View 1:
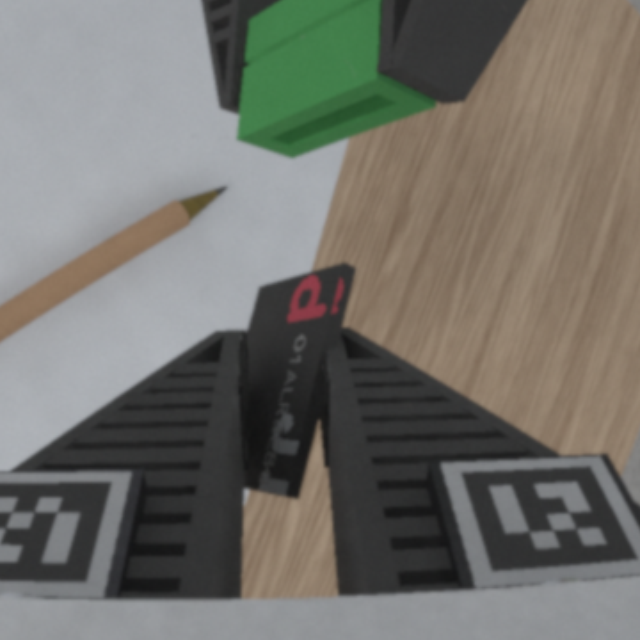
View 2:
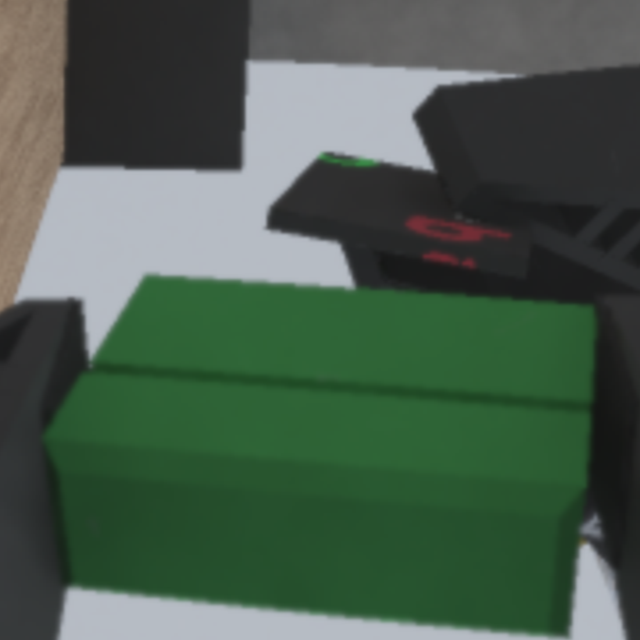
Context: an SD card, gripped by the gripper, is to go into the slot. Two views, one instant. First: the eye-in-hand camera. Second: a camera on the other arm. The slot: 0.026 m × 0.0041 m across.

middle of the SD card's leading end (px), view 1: (304, 277)
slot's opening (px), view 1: (329, 123)
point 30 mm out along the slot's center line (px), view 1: (315, 312)
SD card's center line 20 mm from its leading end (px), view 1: (269, 407)
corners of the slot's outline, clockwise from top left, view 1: (268, 140), (377, 95), (398, 105), (288, 147)
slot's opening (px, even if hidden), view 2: (366, 358)
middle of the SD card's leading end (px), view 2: (396, 242)
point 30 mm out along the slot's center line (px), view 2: (416, 203)
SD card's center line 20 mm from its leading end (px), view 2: (418, 200)
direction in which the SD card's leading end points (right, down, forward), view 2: [-0.14, 0.35, -0.93]
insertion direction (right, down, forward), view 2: [-0.16, 0.53, -0.83]
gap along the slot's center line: 25 mm
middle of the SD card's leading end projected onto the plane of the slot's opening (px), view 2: (351, 377)
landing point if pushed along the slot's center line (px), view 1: (315, 121)

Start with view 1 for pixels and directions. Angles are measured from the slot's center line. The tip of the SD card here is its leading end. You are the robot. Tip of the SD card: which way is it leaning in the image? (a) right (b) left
a

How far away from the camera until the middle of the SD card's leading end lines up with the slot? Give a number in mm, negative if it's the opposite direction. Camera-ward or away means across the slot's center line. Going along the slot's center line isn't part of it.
0

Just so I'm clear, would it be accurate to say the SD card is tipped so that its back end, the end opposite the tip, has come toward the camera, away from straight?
Yes

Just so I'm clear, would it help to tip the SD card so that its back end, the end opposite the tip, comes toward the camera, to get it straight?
No

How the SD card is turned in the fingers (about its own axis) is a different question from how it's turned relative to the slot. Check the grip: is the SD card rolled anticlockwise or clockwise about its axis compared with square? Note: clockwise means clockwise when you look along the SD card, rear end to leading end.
clockwise

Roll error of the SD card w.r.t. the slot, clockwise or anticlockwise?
anticlockwise

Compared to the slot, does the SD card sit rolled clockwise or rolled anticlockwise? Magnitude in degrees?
7° anticlockwise

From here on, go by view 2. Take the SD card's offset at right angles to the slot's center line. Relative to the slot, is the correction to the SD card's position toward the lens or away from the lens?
Toward the lens

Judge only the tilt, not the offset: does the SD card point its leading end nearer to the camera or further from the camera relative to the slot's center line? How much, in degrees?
12° nearer
